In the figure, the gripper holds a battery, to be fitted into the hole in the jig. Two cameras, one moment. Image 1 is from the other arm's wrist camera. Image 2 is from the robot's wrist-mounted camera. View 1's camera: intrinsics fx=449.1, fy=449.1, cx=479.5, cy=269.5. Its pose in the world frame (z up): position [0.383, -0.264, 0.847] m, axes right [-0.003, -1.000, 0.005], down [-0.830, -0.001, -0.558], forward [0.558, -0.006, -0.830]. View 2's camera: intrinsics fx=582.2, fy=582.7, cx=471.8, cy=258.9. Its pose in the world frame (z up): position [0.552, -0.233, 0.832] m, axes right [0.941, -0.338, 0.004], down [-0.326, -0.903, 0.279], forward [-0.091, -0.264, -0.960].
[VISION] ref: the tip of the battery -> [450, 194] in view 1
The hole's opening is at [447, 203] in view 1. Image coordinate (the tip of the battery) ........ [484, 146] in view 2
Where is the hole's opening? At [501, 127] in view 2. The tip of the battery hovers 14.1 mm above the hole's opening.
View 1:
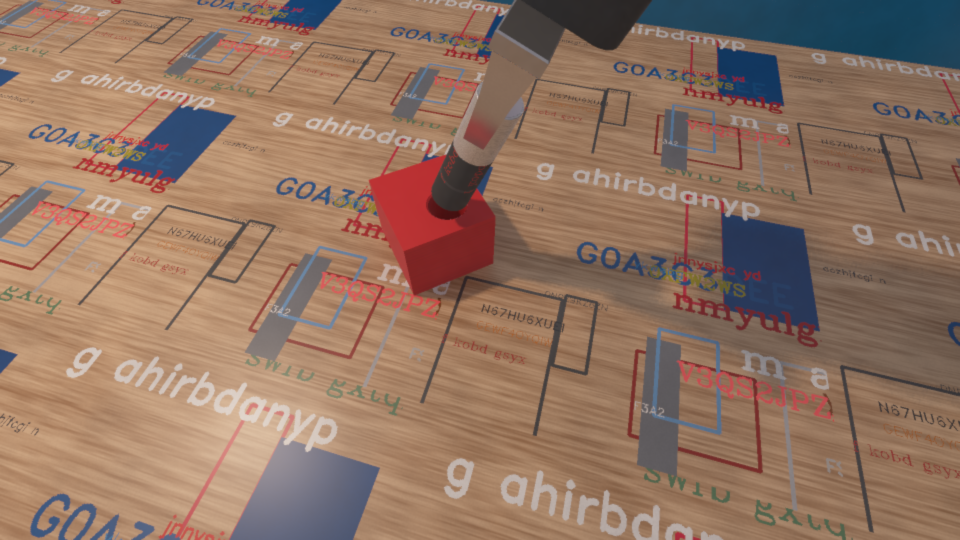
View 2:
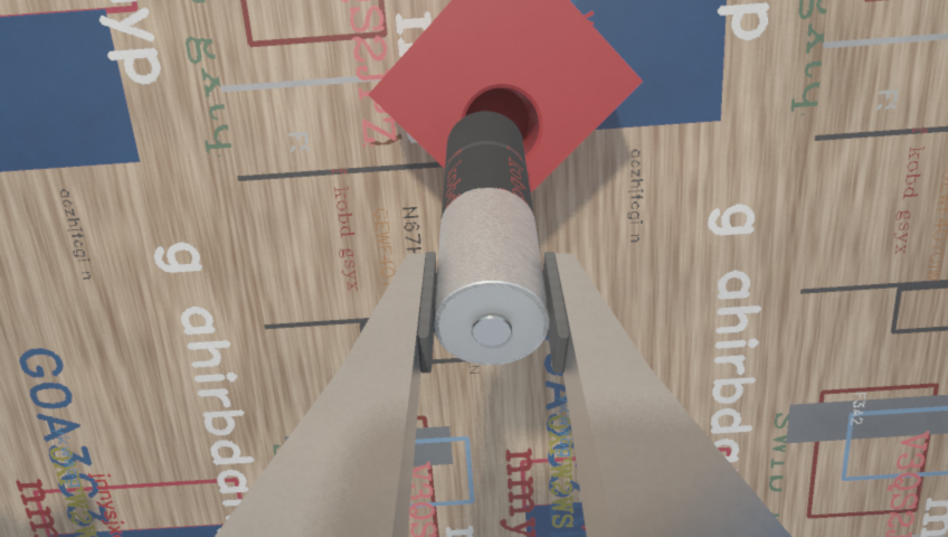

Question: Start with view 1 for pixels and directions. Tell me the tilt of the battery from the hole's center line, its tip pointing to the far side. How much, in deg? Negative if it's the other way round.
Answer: 10

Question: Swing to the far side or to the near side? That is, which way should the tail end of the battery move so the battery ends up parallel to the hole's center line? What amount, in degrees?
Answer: far side, 10°

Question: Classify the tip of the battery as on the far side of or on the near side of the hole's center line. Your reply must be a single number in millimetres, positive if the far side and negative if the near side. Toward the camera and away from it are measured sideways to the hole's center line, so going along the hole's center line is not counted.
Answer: -7
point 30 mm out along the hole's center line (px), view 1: [444, 163]
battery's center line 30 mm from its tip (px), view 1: [468, 159]
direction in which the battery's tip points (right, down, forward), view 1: [-0.35, 0.41, 0.84]
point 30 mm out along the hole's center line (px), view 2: [507, 134]
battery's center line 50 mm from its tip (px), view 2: [489, 258]
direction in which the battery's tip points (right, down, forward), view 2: [0.00, -0.61, 0.79]
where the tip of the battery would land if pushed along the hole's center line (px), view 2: [483, 142]
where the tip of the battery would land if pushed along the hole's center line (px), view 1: [451, 212]
